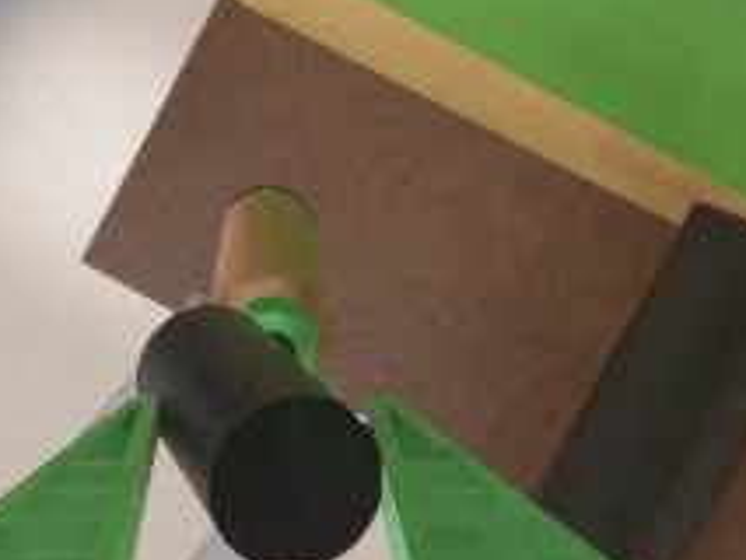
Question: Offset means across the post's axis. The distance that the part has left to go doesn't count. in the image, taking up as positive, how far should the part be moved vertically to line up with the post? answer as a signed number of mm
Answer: -6 mm
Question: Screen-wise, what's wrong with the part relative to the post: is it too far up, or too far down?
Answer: It's too far up on the screen.
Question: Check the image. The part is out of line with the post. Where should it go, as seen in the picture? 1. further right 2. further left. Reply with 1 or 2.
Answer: 1
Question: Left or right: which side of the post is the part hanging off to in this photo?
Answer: left
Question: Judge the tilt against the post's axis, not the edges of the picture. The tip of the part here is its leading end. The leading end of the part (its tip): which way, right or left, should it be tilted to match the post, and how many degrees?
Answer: Right, 14°
